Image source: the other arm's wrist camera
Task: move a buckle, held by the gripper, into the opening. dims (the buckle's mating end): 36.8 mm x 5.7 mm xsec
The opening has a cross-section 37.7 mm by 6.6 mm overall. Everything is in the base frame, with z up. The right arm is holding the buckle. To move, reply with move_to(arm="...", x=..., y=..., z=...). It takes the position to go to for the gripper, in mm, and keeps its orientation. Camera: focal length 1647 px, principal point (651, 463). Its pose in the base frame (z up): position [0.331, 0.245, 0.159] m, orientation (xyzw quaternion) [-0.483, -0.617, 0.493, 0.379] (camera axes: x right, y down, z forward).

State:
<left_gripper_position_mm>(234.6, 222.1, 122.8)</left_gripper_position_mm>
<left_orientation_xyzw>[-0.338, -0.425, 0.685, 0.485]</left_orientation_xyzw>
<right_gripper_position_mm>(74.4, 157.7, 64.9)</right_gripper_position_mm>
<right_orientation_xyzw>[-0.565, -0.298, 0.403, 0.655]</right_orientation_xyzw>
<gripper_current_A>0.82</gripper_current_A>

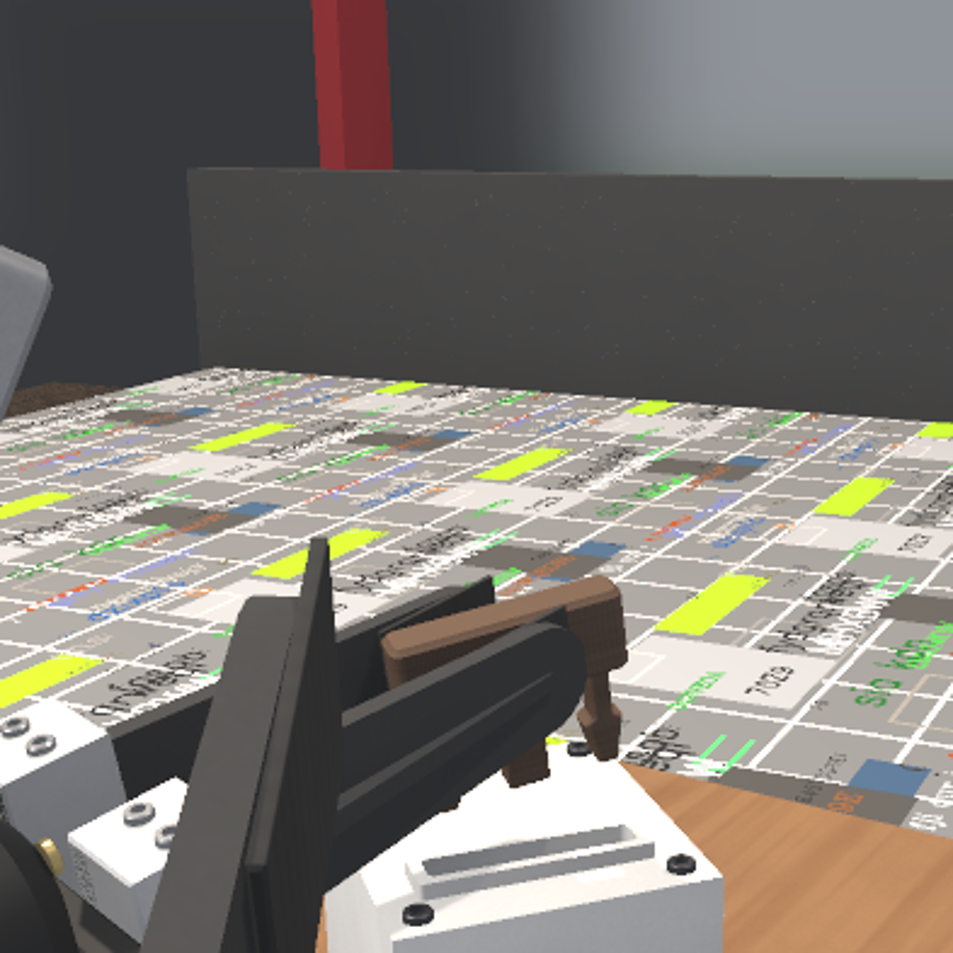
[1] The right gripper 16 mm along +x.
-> move_to(arm="right", x=90.4, y=157.7, z=64.9)
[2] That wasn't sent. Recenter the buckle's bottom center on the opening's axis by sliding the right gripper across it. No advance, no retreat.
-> move_to(arm="right", x=79.2, y=159.8, z=64.9)
